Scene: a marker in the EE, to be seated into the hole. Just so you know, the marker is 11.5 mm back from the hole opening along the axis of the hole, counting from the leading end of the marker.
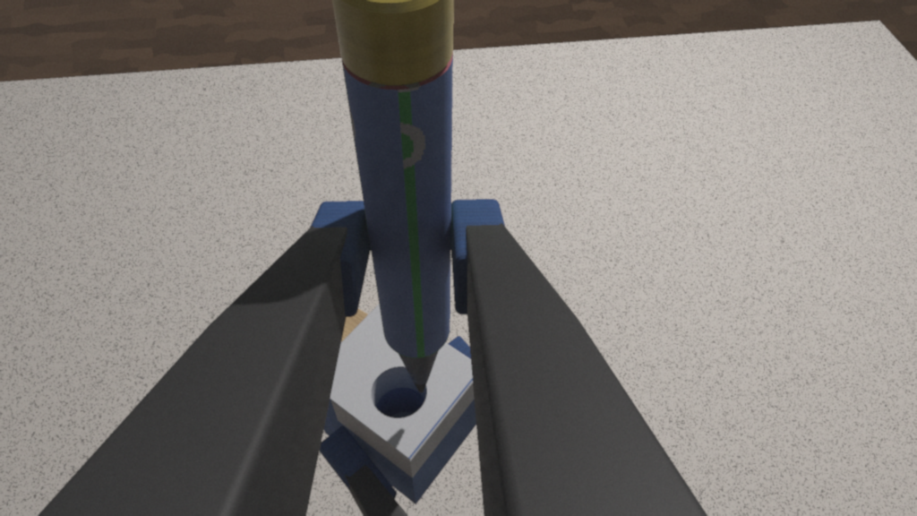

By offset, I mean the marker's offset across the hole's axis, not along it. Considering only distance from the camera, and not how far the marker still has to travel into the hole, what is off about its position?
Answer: It is too close to the camera
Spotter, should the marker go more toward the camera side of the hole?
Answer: No
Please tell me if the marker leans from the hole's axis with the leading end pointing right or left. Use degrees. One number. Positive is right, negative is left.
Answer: 0
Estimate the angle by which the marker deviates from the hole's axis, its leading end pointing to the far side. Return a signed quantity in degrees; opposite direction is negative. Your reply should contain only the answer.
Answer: 0
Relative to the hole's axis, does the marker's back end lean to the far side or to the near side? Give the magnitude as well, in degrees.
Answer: 0 deg
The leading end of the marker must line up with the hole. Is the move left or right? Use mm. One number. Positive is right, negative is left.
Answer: -7
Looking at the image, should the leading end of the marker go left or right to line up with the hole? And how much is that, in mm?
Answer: Left, 7 mm
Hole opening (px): (399, 391)
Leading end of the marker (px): (421, 390)
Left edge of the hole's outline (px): (371, 395)
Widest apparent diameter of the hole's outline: 56 px
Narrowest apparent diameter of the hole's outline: 51 px
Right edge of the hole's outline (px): (426, 388)
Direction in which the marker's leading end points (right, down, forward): [-0.01, 0.59, 0.80]
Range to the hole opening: 22.8 cm
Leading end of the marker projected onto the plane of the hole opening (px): (422, 404)
